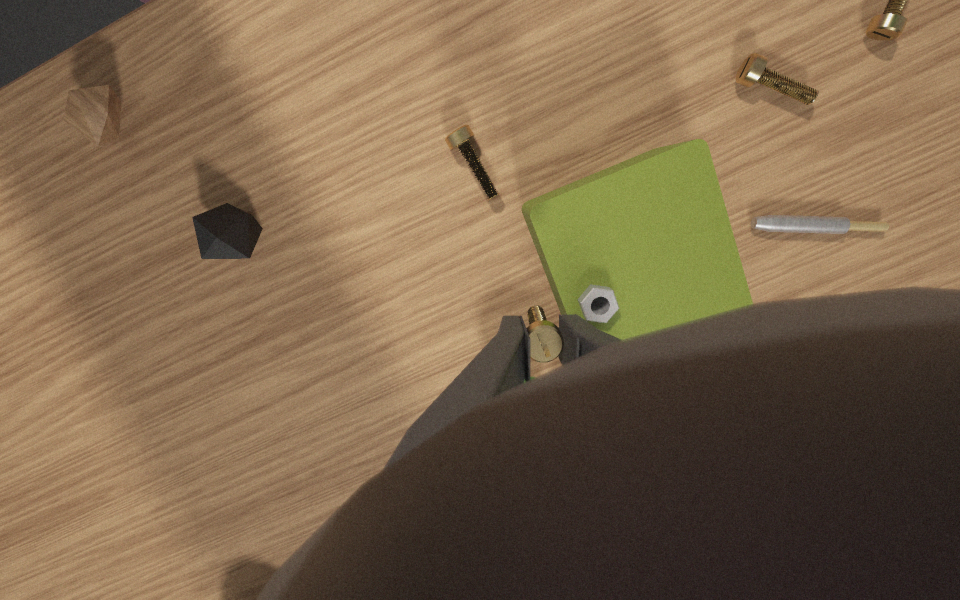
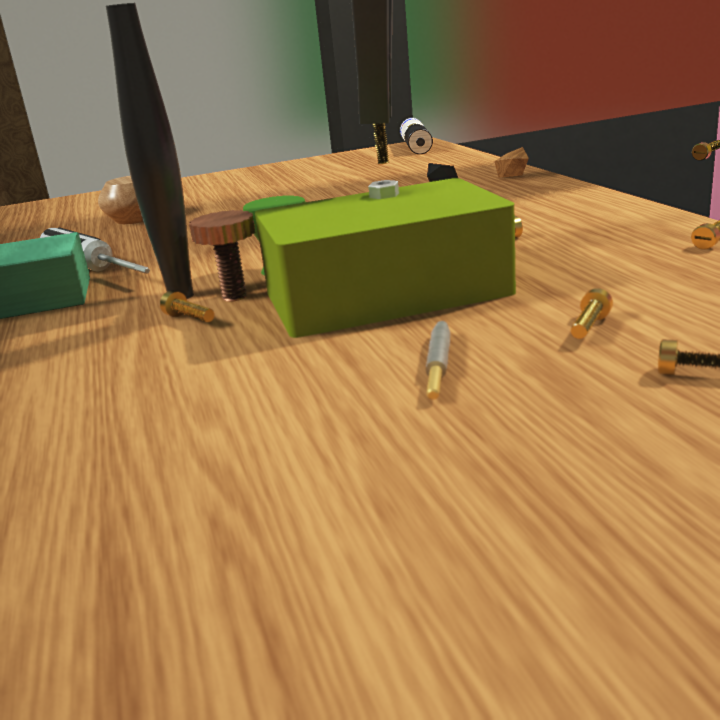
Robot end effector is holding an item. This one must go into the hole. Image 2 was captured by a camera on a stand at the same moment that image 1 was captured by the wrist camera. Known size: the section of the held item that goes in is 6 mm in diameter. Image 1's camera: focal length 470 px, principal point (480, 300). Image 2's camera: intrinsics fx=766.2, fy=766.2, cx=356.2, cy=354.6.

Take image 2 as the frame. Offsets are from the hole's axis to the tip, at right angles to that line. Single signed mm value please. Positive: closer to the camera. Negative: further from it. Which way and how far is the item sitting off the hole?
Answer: -23
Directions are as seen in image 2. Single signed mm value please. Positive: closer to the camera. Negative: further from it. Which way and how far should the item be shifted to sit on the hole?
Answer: 23
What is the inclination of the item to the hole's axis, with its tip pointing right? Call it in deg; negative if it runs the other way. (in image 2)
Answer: +2
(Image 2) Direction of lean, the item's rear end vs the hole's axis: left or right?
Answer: Left
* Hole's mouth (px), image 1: (600, 305)
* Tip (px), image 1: (535, 313)
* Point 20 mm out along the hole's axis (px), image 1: (615, 321)
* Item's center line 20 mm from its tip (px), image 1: (540, 332)
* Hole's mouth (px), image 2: (383, 183)
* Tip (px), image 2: (383, 163)
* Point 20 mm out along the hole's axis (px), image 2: (379, 138)
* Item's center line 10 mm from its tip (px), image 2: (381, 141)
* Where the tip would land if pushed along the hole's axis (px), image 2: (384, 172)
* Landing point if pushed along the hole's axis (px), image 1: (534, 309)
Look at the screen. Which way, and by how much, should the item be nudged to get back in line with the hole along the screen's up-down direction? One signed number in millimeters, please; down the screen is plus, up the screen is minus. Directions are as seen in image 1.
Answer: -2 mm
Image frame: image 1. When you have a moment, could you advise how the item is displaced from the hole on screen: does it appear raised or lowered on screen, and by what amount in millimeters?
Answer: Lowered, 2 mm
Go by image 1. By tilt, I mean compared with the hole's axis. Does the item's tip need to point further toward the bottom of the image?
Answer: Yes
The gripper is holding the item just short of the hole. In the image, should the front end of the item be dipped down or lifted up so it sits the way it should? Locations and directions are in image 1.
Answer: down
